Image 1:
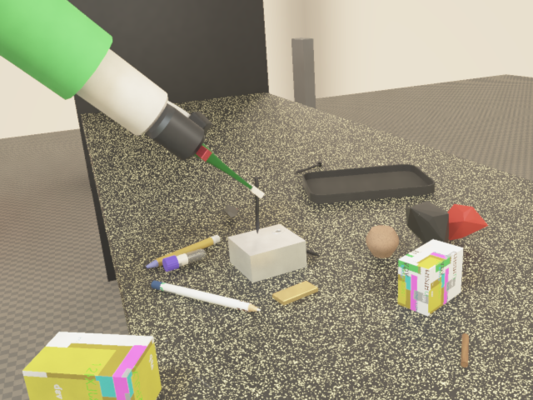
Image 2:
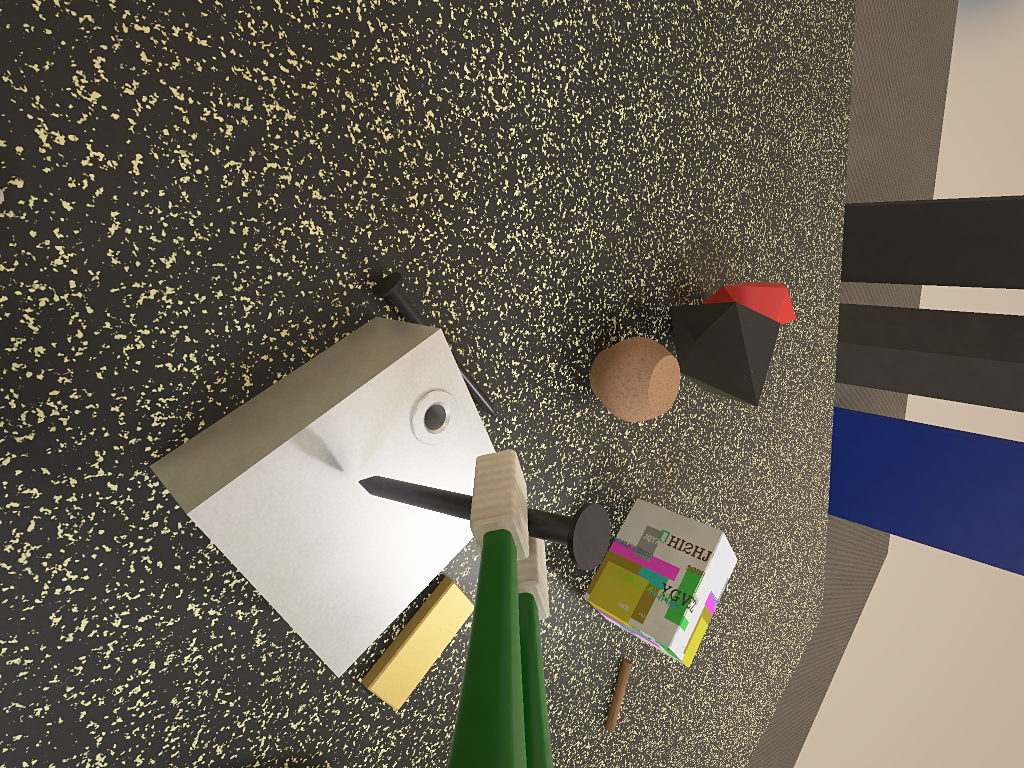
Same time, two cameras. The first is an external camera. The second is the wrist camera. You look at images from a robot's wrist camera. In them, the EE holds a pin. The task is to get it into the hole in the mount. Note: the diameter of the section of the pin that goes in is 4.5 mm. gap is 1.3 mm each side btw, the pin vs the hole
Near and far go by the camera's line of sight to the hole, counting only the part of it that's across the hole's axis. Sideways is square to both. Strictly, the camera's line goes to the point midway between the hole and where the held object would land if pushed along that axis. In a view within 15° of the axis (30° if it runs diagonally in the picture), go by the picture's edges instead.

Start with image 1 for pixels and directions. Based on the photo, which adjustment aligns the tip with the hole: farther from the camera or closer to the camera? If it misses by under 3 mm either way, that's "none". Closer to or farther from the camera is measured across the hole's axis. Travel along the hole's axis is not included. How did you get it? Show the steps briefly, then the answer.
Image 1: tip at x=257, y=234, hole at x=278, y=230
Image 2: tip at x=359, y=481, hole at x=437, y=418
Let g be the gap along the axis, d the offset away from image 1's camera, and s the offset to the right in image 1
s ≈ -24.4 mm
In image 1 it looks -2.3 mm out along the axis: 0.92 g + 0.38 d + 0.01 s = -2.3
In image 2 it looks 20.5 mm across the axis (down is positive): -0.87 d - 0.49 s = 20.5
Solving: g = 1.8 mm, d = -9.8 mm
So: Farther

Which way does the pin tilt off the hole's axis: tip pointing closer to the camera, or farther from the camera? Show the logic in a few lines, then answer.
If it were straight, the pin would be seen about 67° from end-on
It's seen about 77° from end-on
Its back end leans 77 - 67 = 10° farther from the camera, so its tip points closer to the camera
So: Closer

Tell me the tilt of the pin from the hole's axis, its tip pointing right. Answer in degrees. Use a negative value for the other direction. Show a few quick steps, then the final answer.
Tip at x=257, y=234
50 mm back along its center line: x=256, y=191
If it were straight, that would be at x=254, y=193
The difference has a component of 2.6 px right
At about 0.87 px/mm, that's 2.6 / 0.87 = 3.0 mm
Its back end leans asin(3.0 / 50) = 3° that way, so its tip points left
So: -3

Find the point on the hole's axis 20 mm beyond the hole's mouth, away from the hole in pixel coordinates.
x=277, y=215

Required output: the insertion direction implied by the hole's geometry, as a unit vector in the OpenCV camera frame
[0.07, 0.94, 0.33]

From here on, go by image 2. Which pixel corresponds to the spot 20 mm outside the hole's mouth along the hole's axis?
x=487, y=436

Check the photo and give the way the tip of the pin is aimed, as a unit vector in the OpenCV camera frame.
[-0.73, 0.00, 0.69]

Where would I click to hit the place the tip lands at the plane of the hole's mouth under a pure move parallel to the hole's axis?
x=355, y=479

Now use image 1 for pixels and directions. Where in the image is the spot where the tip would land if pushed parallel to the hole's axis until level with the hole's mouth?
x=257, y=235

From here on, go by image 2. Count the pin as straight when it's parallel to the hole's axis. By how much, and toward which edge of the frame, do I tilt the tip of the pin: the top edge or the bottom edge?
10° toward the top edge
